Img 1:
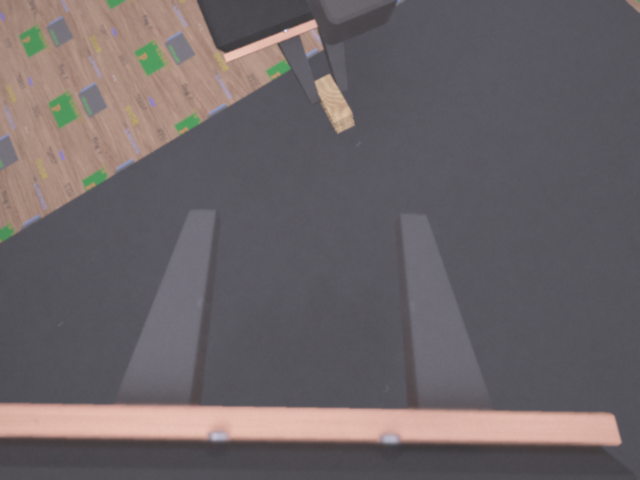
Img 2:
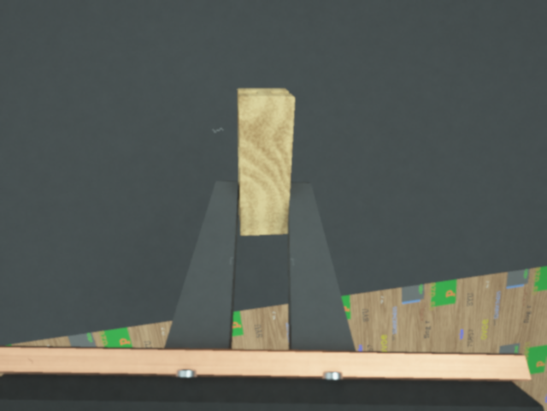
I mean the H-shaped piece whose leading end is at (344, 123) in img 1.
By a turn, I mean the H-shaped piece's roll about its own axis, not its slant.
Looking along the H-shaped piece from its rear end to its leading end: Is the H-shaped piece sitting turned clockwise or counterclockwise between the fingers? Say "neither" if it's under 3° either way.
Clockwise
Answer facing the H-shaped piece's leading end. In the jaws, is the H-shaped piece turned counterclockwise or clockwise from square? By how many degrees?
Counterclockwise, 6°
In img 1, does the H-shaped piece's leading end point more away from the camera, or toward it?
Toward
